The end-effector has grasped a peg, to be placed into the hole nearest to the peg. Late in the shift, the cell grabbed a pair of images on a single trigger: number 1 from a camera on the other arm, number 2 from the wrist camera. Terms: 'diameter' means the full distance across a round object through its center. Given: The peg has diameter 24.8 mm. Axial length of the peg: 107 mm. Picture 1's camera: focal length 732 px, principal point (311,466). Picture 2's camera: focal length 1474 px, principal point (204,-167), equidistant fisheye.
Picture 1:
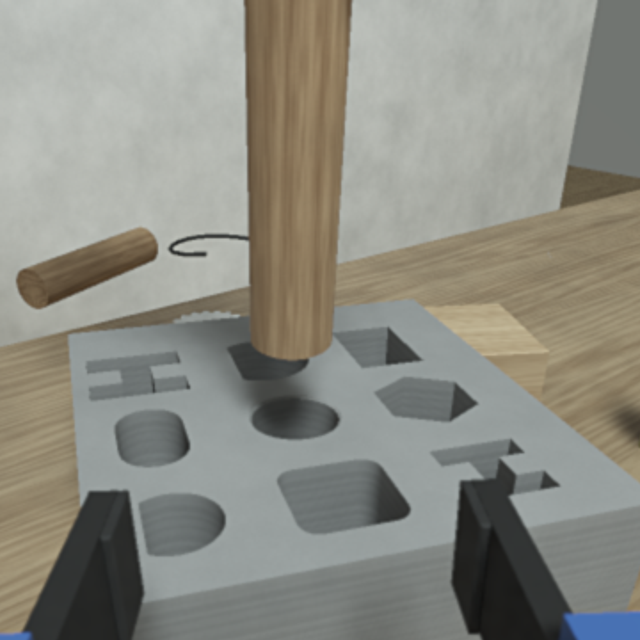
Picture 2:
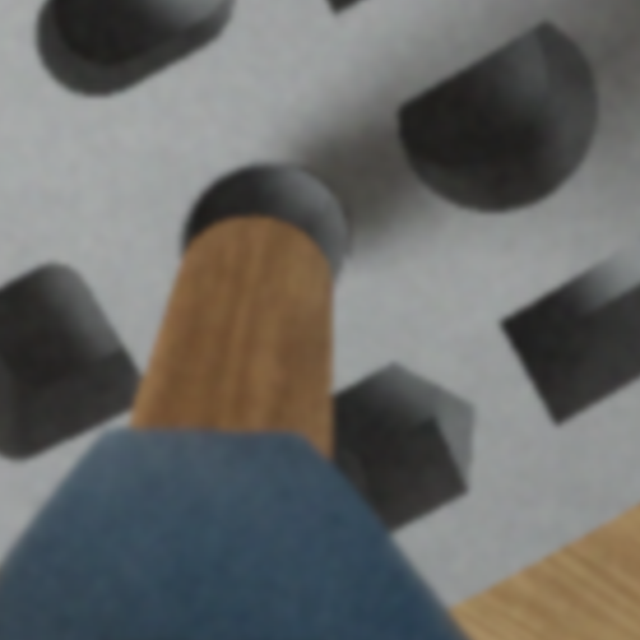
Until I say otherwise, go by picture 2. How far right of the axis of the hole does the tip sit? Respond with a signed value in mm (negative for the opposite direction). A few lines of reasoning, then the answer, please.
Tip at (253,291), hole at (266,244)
Gap along the axis ≈ 28.6 mm
Pushed straight in, it lands at (245,243)
Its miss has a component of 19.9 px left
Scale that way ≈ 5.73 px/mm
Offset = 19.9 / 5.73 = 3.5 mm
Answer: -3.5
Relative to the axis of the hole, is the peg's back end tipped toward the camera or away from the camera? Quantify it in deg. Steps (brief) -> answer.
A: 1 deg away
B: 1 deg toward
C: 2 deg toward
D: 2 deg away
Tip at (253,291)
30 mm back along its center line: (241,366)
If it were straight, that would be at (265,356)
The difference has a component of 6.0 px away from the camera
At about 6.74 px/mm, that's 6.0 / 6.74 = 0.9 mm
Its back end leans asin(0.9 / 30) = 2° that way, so its tip points toward the camera
Answer: D
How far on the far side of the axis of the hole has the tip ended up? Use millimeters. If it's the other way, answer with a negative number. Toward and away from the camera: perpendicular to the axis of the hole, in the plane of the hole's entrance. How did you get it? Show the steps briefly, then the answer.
Picture 2: tip at (253,291), hole at (266,244)
Picture 1: tip at (291,338), hole at (295,416)
Let g be the gap along the axis, d the offset away from picture 2's camera, and s the offset to the right in picture 2
s ≈ -3.5 mm
In picture 2 it looks 6.9 mm out along the axis: 0.27 g + 0.96 d + 0.02 s = 6.9
In picture 1 it looks 23.5 mm out along the axis: 0.88 g - 0.02 d + 0.48 s = 23.5
Solving: g = 28.6 mm, d = -0.8 mm
Answer: -0.8
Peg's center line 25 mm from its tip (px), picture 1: (292,259)
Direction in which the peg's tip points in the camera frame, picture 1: [-0.04, 0.78, 0.63]
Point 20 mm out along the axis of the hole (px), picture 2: (273,277)
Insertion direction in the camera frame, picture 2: [-0.02, 0.01, 1.00]
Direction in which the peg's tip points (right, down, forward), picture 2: [0.09, -0.04, 1.00]
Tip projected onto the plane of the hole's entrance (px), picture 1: (291,421)
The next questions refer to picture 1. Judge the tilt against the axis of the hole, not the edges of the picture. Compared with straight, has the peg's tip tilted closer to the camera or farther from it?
Farther from the camera.
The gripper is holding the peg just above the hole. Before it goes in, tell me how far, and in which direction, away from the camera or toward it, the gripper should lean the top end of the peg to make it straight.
6 degrees, away from the camera
